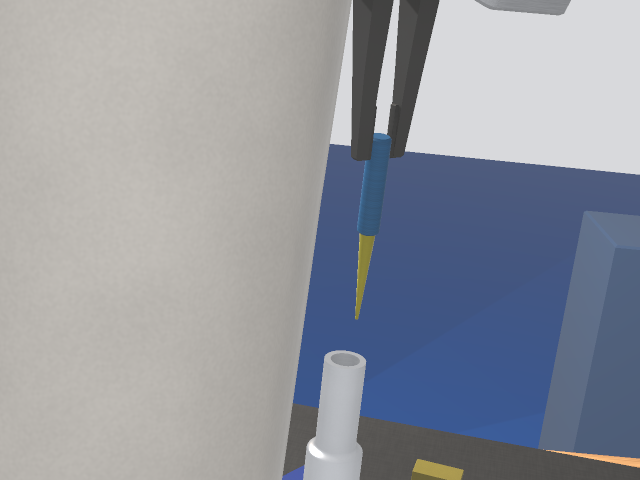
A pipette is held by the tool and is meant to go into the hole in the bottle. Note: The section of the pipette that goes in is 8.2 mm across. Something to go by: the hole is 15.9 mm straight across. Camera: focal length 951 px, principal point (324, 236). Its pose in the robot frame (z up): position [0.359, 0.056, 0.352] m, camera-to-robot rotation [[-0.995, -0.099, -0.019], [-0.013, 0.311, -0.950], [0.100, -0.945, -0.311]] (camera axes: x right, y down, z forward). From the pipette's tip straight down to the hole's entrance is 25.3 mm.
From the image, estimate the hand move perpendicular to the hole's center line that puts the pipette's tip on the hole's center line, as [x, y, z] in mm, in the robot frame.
[3.2, -2.6, 0.0]
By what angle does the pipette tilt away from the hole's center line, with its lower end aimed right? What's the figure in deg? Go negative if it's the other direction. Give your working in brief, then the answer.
Lower end at (356, 318)
50 mm back along its center line: (367, 232)
If it were straight, that would be at (367, 228)
The difference has a component of 0.8 px right
At about 1.97 px/mm, that's 0.8 / 1.97 = 0.4 mm
Its upper end leans asin(0.4 / 50) = 0° that way
Answer: 0
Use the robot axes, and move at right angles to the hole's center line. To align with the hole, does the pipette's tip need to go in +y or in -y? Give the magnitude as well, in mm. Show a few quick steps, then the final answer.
Move right ≈ -3.4 mm, along [-1.00, 0.06, 0.00]
Move away from the camera ≈ 2.4 mm, along [-0.06, -1.00, 0.00]
y: -3.4 × 0.06 + 2.4 × -1.0 = -2.6 mm
Answer: 2.6 mm -y
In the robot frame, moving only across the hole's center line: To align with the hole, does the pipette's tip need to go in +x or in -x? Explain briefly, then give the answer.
Move right ≈ -3.4 mm, along [-1.00, 0.06, 0.00]
Move away from the camera ≈ 2.4 mm, along [-0.06, -1.00, 0.00]
x: -3.4 × -1.0 + 2.4 × -0.06 = 3.3 mm
Answer: +x
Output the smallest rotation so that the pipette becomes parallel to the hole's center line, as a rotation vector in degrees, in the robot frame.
[6, 0, 0]
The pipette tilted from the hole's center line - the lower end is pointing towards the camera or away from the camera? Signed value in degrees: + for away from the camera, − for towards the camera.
6
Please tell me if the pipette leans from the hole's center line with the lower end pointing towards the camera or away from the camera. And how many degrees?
6° away
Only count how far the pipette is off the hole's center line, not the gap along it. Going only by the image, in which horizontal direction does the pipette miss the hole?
Rightward
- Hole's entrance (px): (345, 359)
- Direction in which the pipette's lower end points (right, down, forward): [-0.10, 0.91, 0.41]
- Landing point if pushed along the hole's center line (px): (351, 362)
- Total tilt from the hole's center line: 6°
